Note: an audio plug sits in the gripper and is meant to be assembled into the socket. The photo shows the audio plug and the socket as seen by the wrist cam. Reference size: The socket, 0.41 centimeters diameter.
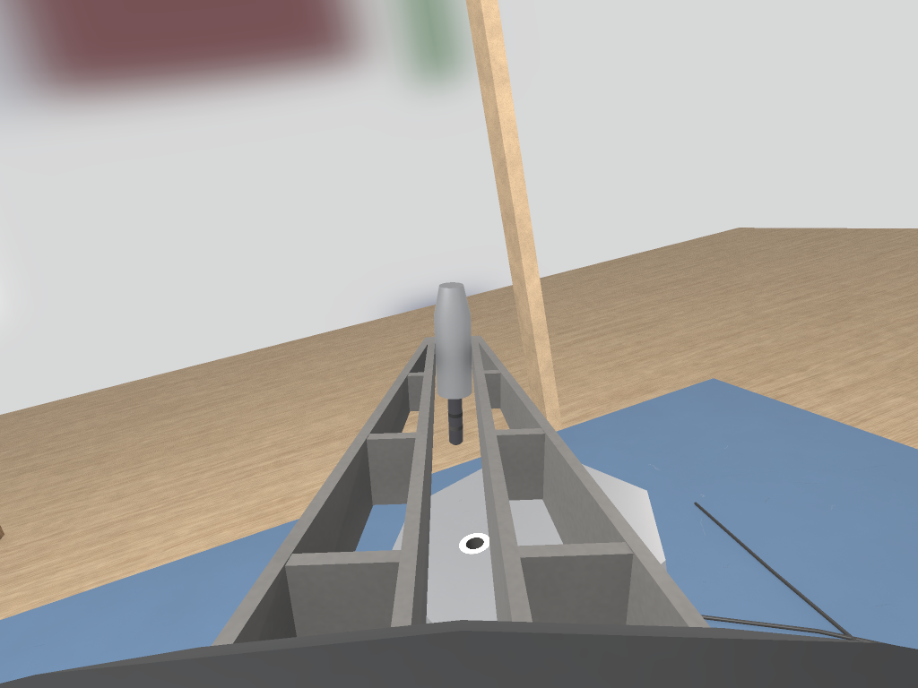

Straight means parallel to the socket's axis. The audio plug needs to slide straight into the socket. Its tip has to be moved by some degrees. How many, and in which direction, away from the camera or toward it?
5 degrees, toward the camera.

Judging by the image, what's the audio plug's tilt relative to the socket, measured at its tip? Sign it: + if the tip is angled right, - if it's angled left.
-9°

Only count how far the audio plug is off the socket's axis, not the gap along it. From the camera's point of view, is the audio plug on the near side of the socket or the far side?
The far side.

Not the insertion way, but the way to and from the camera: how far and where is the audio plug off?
19 mm too far from the camera

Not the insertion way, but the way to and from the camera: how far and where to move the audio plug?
19 mm closer to the camera
